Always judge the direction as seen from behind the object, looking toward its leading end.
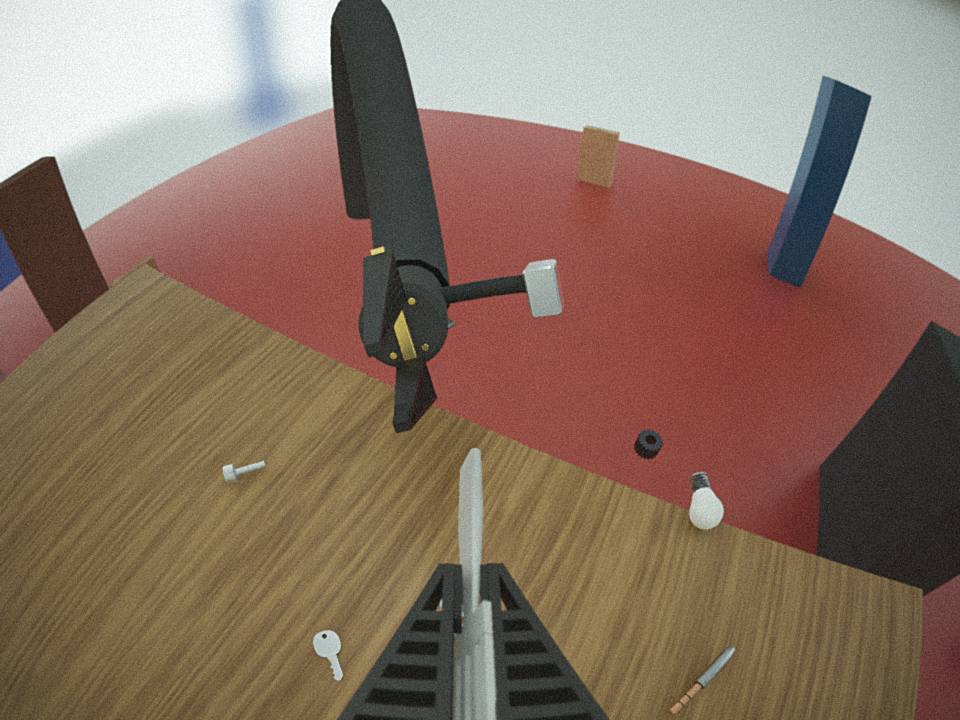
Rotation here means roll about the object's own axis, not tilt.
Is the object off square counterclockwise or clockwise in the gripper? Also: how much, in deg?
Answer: clockwise, 25°
